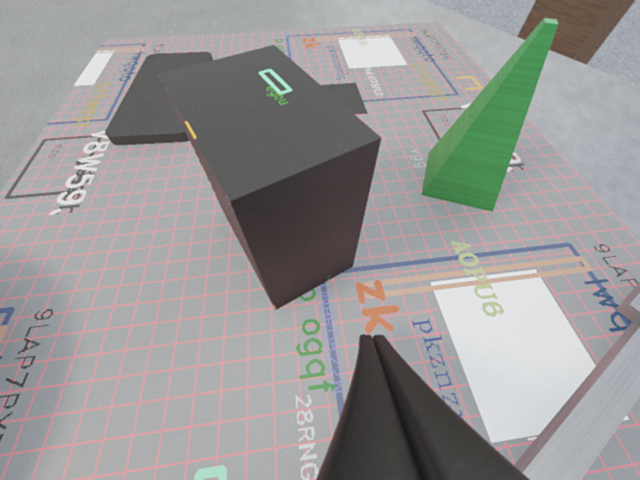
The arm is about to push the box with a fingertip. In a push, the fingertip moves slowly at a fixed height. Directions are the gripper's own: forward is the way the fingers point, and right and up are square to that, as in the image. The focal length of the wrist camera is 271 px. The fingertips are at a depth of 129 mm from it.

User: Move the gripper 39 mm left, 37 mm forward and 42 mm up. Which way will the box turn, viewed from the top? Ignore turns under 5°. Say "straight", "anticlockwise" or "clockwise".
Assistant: straight

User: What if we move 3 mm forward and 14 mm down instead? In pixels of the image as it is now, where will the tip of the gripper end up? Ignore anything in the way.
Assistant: [368, 371]

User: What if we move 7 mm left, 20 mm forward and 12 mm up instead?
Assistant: [353, 307]
